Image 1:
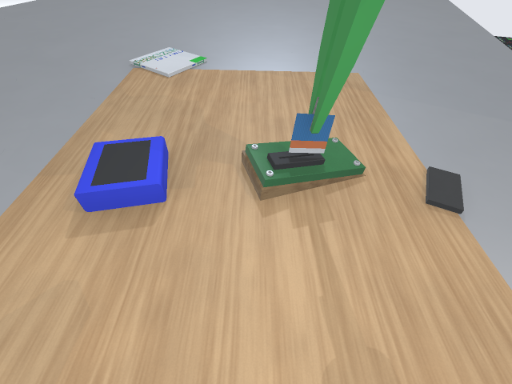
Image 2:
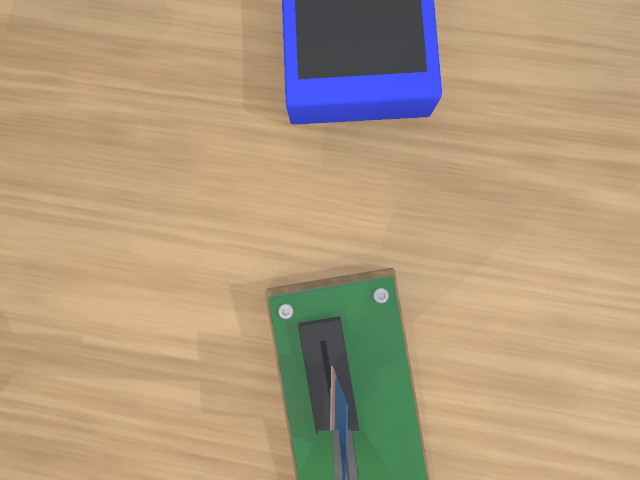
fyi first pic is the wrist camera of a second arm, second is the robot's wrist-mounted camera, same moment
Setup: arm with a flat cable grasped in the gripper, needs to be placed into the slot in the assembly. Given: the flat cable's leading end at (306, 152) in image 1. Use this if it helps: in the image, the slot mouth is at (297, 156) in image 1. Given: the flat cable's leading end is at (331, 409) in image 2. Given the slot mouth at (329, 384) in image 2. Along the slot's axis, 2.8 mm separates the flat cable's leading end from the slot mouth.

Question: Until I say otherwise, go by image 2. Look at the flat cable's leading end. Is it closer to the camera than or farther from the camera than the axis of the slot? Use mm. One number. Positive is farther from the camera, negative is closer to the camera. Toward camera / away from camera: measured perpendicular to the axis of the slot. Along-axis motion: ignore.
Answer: 7
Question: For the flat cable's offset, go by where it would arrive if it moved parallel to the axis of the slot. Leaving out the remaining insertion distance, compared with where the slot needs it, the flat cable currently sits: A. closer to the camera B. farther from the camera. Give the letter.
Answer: B
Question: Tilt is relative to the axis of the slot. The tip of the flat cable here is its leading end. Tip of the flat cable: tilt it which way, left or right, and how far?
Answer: 6.1° to the right
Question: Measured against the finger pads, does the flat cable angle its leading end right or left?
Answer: Left
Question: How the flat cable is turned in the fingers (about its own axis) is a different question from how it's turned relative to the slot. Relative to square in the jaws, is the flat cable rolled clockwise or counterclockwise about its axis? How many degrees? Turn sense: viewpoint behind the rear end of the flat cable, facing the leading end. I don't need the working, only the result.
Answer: 0.0 degrees
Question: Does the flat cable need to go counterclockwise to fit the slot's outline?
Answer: Yes
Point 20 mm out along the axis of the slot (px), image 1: (303, 132)
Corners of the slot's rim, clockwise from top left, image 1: (278, 157), (313, 153), (314, 155), (279, 158)
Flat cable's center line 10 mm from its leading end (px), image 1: (309, 140)
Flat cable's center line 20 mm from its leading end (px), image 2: (340, 440)
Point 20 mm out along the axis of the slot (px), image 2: (330, 411)
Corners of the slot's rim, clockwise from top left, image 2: (319, 341), (325, 341), (339, 427), (334, 428)
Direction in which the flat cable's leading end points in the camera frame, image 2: [-0.10, 0.00, 1.00]
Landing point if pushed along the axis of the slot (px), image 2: (330, 405)
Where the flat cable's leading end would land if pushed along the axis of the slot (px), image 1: (305, 155)
